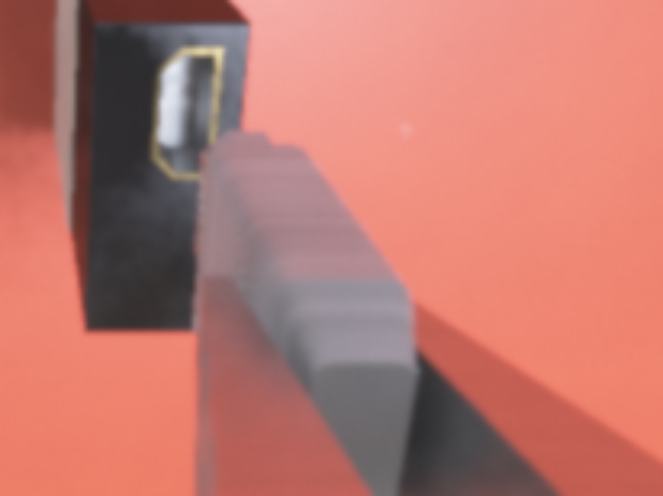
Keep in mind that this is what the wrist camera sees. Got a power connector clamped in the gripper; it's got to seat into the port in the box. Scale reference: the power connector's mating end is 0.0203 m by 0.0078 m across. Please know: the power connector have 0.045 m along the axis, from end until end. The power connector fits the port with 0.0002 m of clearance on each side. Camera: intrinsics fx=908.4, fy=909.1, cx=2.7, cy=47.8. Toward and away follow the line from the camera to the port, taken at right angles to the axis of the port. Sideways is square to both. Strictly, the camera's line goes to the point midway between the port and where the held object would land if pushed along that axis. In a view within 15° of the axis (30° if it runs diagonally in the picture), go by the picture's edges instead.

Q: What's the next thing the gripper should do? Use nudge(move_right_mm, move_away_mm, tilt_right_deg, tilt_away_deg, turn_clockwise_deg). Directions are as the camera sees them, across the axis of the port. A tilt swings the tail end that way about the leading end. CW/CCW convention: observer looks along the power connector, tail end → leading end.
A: nudge(0.1, -0.1, 0, 0, 0)

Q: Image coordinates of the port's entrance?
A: (186, 115)

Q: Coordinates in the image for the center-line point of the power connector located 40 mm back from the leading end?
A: (332, 415)

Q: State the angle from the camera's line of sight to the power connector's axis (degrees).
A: 31.0 deg

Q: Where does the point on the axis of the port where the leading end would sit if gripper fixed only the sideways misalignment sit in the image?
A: (227, 199)

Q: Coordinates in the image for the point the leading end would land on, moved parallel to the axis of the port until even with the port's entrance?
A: (186, 116)

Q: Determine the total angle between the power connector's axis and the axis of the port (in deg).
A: 0.2 deg
